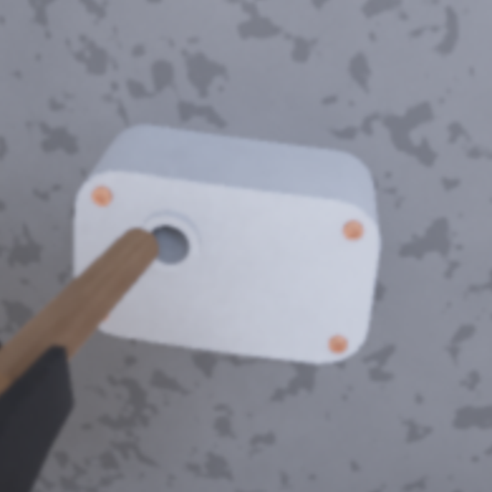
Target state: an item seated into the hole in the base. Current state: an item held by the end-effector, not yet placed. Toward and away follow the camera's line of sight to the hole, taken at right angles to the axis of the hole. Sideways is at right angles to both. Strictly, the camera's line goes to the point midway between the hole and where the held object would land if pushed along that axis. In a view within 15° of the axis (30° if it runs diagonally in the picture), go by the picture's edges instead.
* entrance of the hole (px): (168, 245)
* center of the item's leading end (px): (138, 247)
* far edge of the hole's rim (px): (160, 262)
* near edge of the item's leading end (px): (146, 229)
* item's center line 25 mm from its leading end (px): (87, 300)
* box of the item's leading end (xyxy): [119, 227, 158, 266]
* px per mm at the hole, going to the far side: 4.6
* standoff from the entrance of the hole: 19.8 mm
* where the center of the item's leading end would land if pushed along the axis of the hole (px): (159, 200)

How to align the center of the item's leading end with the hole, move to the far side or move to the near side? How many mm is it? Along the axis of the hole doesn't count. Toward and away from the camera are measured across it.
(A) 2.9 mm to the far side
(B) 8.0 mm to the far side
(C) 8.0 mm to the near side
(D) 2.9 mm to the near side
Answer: B

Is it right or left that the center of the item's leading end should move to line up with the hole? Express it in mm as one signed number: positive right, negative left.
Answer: 4.6

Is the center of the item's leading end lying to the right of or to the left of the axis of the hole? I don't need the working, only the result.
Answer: left

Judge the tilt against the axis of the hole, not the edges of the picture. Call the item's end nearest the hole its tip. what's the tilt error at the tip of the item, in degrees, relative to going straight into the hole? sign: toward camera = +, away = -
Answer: -5°

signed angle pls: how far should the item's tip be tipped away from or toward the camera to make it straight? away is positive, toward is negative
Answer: -5°

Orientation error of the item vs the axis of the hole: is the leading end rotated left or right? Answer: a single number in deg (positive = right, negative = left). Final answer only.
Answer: 8

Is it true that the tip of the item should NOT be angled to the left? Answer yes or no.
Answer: no
